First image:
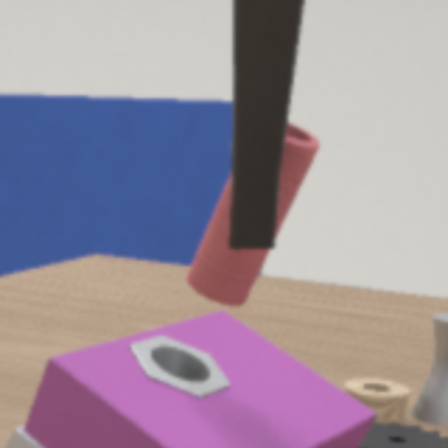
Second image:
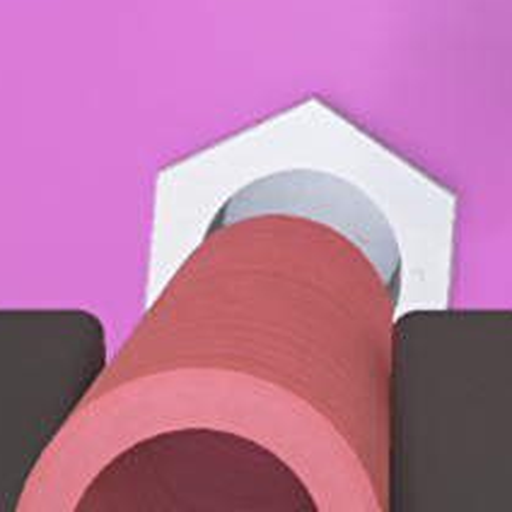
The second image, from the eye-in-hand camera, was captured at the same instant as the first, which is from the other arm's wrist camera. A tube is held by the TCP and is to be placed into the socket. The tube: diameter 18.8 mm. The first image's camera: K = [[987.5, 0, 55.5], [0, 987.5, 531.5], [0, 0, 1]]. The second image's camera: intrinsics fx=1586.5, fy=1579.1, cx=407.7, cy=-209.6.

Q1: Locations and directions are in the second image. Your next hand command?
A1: It's lined up and straight, so guide it straight in.
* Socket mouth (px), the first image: [180, 363]
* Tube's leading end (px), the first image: [216, 289]
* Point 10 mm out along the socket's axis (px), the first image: [193, 336]
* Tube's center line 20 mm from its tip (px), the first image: [244, 226]
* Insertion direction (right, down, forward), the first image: [-0.30, 0.74, 0.60]
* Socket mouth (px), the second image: [299, 273]
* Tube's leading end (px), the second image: [276, 334]
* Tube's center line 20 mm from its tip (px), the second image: [250, 407]
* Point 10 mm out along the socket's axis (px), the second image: [291, 296]
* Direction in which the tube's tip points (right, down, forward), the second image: [0.00, 0.10, 0.99]
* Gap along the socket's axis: 26 mm
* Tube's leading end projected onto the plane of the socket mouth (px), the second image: [298, 268]
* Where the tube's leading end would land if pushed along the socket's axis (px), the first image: [182, 364]
